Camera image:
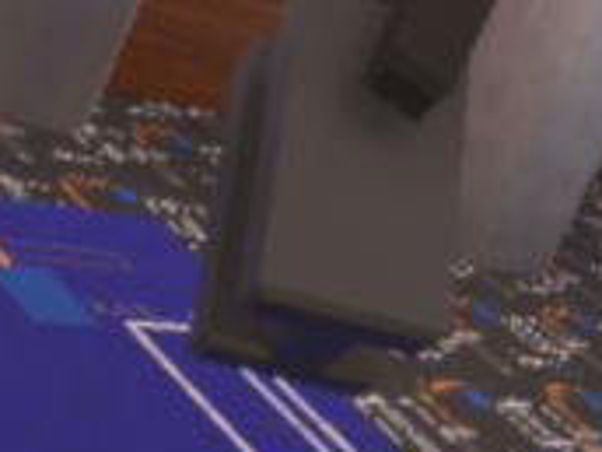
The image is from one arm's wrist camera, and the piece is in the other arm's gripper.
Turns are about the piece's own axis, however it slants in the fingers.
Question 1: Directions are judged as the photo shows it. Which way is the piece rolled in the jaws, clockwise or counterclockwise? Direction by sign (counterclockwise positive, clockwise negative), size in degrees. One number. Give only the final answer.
8
